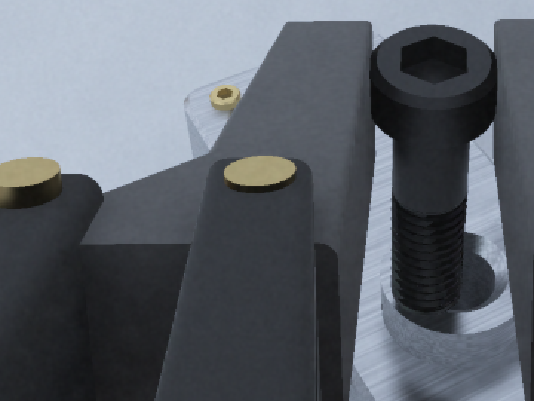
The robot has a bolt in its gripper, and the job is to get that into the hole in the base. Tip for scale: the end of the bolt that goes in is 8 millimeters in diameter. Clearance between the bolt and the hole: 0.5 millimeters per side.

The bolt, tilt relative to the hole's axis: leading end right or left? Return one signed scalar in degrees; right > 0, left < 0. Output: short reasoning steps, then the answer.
Leading end at (426, 289)
30 mm back along its center line: (433, 83)
If it were straight, that would be at (422, 84)
The difference has a component of 10.6 px right
At about 10.48 px/mm, that's 10.6 / 10.48 = 1.0 mm
Its upper end leans asin(1.0 / 30) = 2° that way, so its leading end points left
So: -2

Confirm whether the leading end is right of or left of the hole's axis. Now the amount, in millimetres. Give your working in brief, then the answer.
Leading end at (426, 289), hole at (457, 270)
Gap along the axis ≈ 1.4 mm
Pushed straight in, it lands at (426, 297)
Its miss has a component of 31.2 px left
Scale that way ≈ 8.87 px/mm
Offset = 31.2 / 8.87 = 3.5 mm
So: 3.5 mm left

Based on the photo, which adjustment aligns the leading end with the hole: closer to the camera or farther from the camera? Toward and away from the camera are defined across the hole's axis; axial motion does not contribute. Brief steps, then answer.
Leading end at (426, 289), hole at (457, 270)
Gap along the axis ≈ 1.4 mm
Pushed straight in, it lands at (426, 297)
Its miss has a component of 27.3 px closer to the camera
Scale that way ≈ 7.0 px/mm
Offset = 27.3 / 7.0 = 3.9 mm
So: Farther
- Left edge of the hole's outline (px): (418, 270)
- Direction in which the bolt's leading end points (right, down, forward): [-0.01, 0.80, 0.60]
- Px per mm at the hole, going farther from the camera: 6.8
